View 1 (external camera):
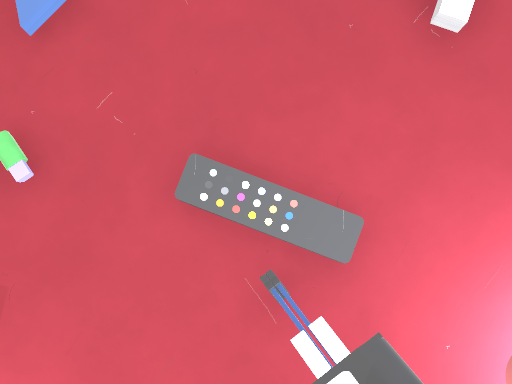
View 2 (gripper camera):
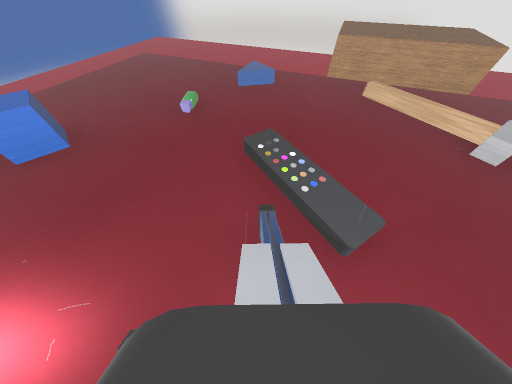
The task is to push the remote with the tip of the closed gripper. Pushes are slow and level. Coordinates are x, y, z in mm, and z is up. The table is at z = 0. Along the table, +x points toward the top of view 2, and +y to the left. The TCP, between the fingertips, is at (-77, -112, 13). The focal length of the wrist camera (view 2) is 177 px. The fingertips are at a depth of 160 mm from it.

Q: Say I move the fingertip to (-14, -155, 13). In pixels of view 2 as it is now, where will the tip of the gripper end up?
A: (301, 169)

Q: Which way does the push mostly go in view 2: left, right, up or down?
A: up

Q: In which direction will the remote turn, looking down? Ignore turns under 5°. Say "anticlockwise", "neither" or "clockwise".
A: neither
